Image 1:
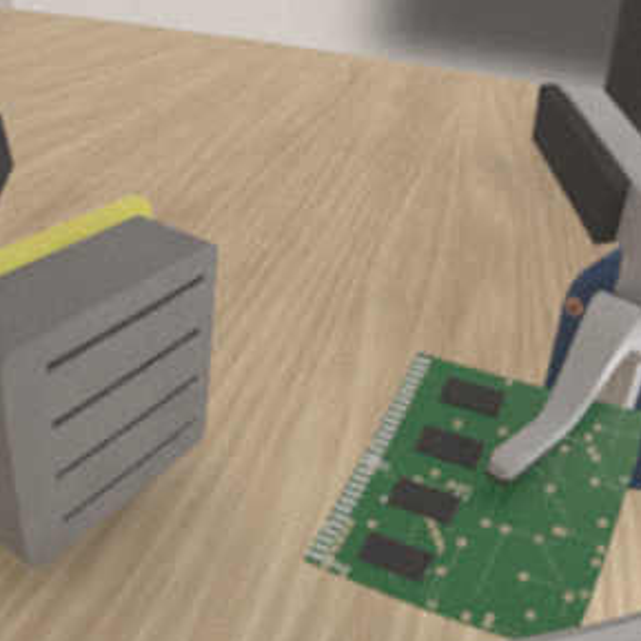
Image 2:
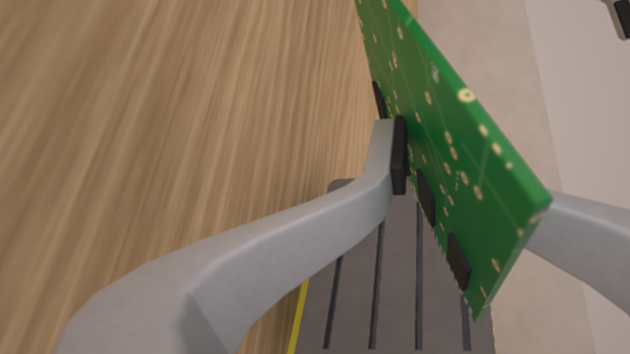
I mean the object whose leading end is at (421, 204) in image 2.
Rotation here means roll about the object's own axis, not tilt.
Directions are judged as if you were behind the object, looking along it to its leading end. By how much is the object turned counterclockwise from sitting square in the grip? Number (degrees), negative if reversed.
22

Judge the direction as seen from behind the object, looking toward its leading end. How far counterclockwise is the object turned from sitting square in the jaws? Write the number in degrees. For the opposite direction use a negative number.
22
